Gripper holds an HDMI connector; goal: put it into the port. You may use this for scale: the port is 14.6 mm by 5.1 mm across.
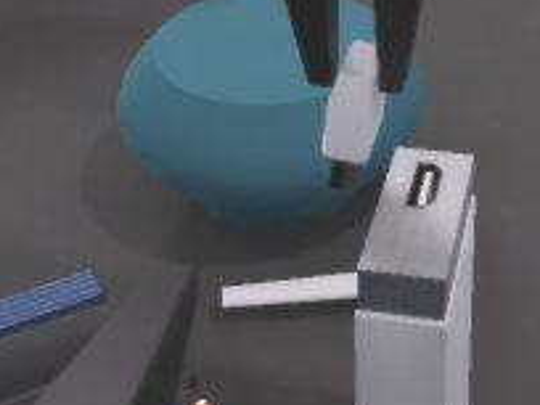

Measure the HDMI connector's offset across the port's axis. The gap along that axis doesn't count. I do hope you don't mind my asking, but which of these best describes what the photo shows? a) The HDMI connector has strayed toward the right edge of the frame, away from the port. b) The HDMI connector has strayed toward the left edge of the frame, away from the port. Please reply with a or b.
b
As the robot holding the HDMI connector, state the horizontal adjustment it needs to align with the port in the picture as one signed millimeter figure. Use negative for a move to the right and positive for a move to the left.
-16.5 mm
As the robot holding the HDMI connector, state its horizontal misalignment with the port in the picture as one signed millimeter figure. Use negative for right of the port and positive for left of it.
+16.5 mm
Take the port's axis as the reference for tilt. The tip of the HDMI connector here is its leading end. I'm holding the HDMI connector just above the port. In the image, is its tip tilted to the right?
No
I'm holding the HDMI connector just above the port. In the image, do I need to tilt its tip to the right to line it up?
Yes
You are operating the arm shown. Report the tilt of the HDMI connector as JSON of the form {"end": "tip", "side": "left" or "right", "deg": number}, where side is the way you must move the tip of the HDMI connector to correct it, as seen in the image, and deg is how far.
{"end": "tip", "side": "right", "deg": 8}
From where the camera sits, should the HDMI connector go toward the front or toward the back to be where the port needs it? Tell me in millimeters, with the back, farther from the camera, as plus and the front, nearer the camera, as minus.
-4.7 mm
